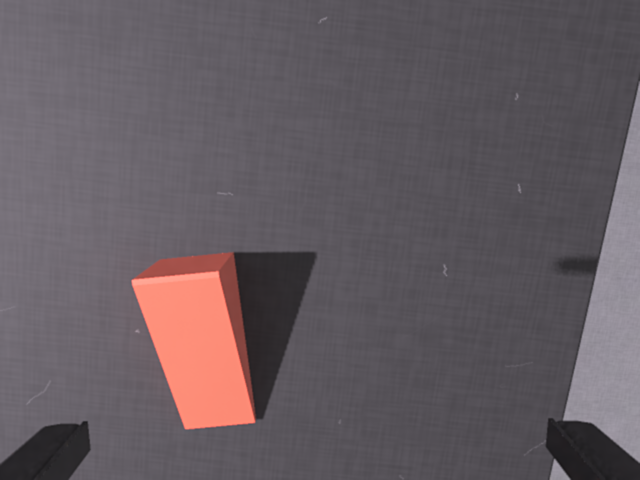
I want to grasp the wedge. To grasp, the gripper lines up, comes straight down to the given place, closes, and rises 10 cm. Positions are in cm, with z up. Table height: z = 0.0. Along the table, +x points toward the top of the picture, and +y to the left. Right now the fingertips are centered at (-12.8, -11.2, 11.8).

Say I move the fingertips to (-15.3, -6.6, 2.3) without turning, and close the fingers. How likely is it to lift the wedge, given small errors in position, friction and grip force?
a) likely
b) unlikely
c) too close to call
c
